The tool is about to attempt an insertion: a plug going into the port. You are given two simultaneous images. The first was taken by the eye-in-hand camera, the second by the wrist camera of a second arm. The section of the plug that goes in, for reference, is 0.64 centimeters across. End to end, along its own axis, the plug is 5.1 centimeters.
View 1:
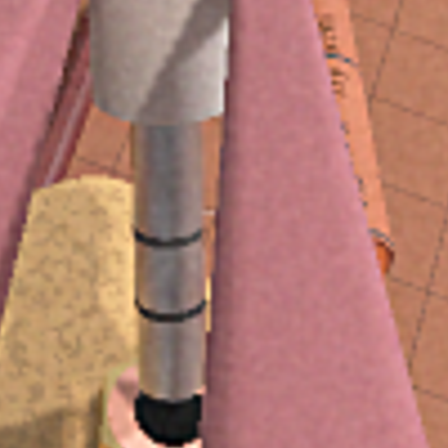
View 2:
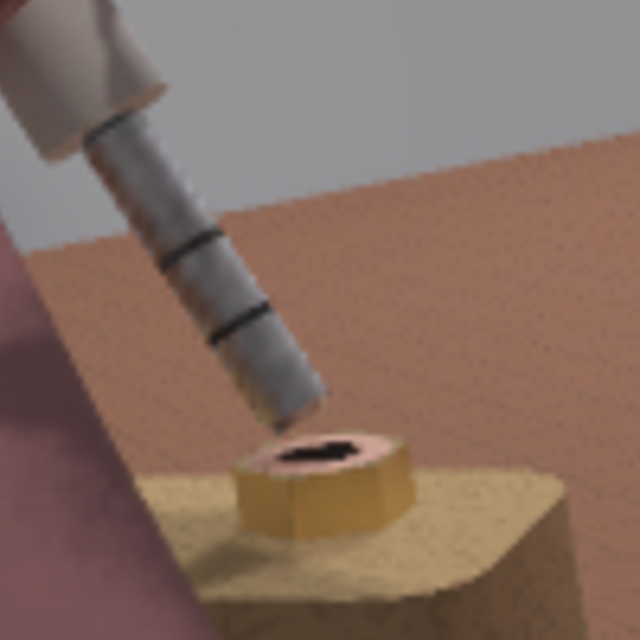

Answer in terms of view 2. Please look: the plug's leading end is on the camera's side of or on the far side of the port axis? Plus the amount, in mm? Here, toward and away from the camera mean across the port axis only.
Far side, 0.4 mm
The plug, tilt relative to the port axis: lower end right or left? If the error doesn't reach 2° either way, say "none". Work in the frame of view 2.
Right
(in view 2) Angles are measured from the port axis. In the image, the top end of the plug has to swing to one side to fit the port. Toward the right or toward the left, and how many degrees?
Toward the right, 24°
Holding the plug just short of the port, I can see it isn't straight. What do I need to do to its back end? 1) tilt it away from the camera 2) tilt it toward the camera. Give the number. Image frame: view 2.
2
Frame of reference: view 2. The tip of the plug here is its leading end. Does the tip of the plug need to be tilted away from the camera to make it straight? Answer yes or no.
yes
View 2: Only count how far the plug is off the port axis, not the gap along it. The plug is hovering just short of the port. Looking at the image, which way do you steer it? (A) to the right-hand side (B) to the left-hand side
A
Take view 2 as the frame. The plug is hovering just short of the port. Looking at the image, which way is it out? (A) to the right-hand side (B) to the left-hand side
B
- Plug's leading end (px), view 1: (172, 388)
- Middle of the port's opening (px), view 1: (170, 413)
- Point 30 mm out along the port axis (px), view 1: (243, 224)
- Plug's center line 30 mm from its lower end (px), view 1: (165, 92)
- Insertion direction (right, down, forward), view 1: [-0.24, 0.70, 0.68]
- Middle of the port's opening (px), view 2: (319, 454)
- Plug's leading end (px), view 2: (303, 420)
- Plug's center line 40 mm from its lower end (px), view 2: (44, 29)
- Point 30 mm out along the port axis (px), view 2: (261, 101)
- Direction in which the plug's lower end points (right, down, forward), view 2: [0.51, 0.83, -0.23]
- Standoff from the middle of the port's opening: 2.9 mm
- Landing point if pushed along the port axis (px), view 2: (308, 454)
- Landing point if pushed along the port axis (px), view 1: (166, 404)
